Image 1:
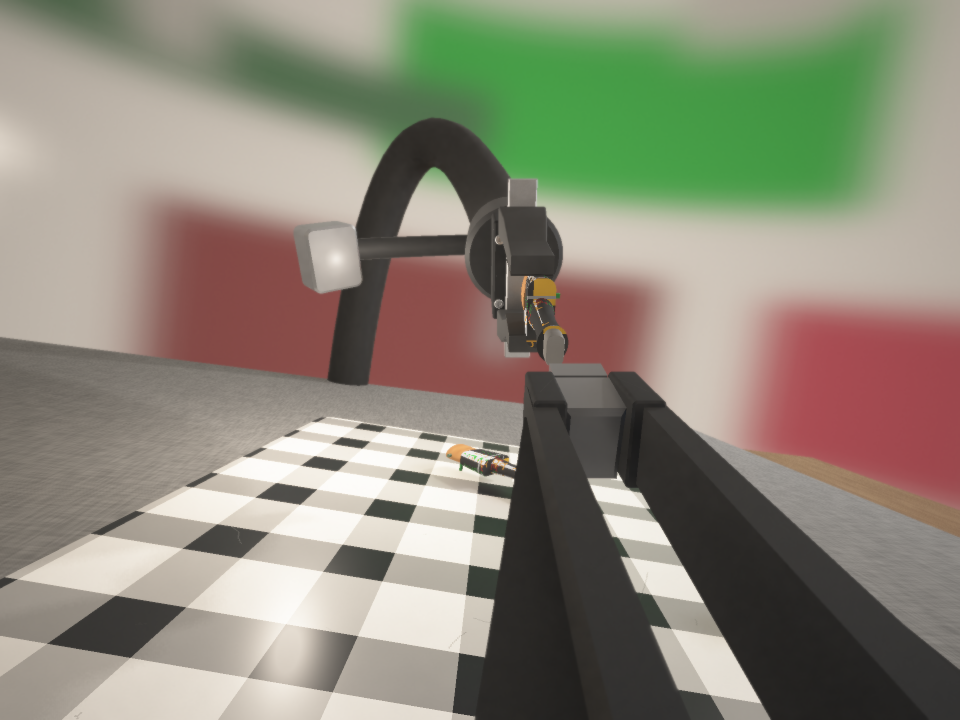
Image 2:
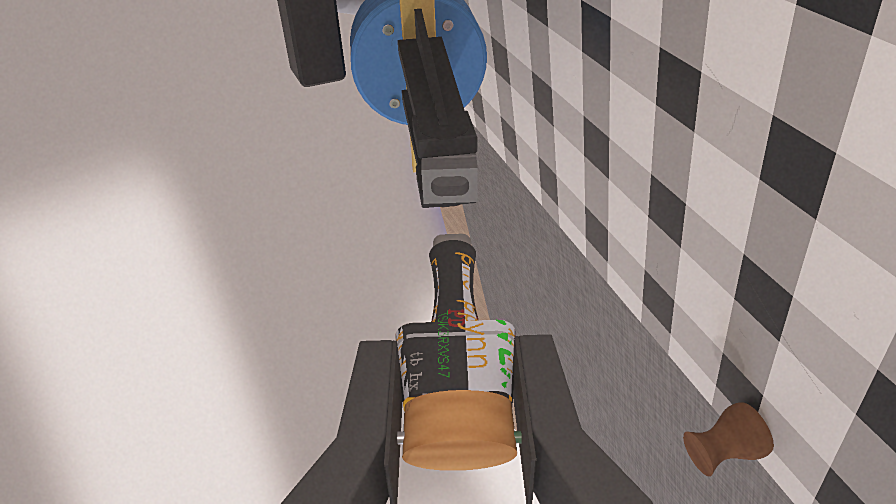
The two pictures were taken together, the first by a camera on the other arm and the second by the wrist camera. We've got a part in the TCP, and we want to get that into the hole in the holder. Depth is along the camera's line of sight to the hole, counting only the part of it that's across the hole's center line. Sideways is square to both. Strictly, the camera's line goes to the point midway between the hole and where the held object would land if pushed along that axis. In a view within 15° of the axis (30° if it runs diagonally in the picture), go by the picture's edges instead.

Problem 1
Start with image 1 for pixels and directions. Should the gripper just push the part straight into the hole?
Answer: Yes. It's lined up and straight, so guide it straight in.

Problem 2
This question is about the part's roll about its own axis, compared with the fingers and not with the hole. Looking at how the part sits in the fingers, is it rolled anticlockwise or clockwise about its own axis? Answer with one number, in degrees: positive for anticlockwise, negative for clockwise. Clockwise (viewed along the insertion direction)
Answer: 0
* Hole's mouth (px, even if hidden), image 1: (572, 395)
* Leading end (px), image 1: (555, 351)
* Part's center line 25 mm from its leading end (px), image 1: (545, 325)
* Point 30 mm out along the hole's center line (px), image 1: (555, 351)
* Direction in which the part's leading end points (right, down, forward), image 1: [0.00, 0.39, -0.92]
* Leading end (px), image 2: (452, 241)
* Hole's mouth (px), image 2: (450, 186)
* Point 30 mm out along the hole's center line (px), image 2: (452, 242)
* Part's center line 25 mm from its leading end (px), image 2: (454, 301)
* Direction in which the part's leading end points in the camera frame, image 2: [-0.02, -0.61, 0.79]
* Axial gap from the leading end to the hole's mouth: 29.9 mm
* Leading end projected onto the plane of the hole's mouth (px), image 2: (450, 186)
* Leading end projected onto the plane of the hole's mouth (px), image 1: (572, 395)
